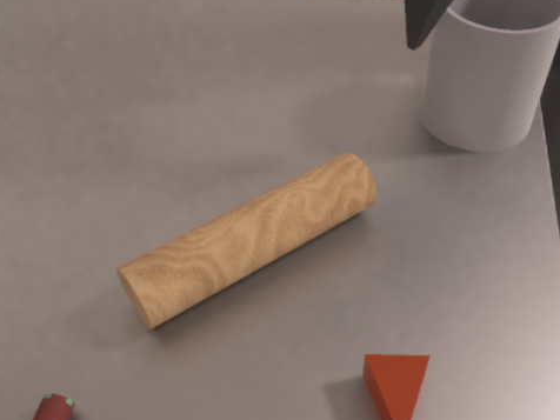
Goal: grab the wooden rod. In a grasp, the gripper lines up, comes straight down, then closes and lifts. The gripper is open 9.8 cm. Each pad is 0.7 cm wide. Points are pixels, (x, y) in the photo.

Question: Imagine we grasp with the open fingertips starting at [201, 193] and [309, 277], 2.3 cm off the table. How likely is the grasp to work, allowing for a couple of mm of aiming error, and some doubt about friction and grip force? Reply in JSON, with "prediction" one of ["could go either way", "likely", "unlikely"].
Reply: {"prediction": "likely"}
